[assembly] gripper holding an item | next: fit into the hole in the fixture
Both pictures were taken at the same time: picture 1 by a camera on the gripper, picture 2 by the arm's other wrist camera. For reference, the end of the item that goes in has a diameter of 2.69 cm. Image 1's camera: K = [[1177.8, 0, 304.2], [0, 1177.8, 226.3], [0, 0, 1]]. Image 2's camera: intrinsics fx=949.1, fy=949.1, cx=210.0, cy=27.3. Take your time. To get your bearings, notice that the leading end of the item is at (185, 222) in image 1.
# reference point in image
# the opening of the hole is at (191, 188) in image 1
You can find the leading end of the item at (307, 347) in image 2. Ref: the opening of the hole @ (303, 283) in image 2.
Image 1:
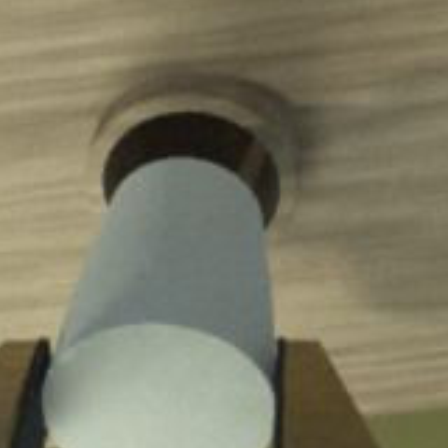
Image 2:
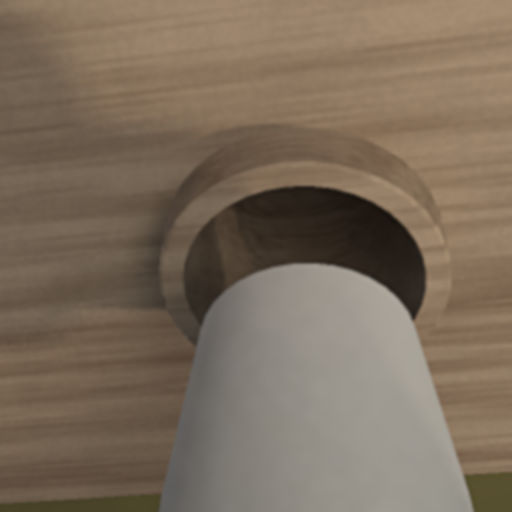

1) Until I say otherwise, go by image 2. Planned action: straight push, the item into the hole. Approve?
Yes. It's lined up and straight, so slide it straight in.
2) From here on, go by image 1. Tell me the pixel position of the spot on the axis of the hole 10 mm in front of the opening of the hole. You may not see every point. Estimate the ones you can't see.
(186, 225)
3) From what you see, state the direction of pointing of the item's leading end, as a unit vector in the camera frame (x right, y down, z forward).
[0.00, -0.59, 0.81]
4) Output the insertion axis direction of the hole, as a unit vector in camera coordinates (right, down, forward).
[0.00, -0.59, 0.81]
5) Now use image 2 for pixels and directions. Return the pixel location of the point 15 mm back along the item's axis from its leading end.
(312, 471)
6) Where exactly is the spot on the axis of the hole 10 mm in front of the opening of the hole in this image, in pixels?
(306, 350)
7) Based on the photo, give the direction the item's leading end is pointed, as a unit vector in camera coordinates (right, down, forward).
[0.06, -0.46, 0.89]
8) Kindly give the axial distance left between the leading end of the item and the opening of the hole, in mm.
9 mm
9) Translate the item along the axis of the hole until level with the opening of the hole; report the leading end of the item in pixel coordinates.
(304, 285)
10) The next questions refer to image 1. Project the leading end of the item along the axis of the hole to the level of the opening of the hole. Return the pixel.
(190, 187)
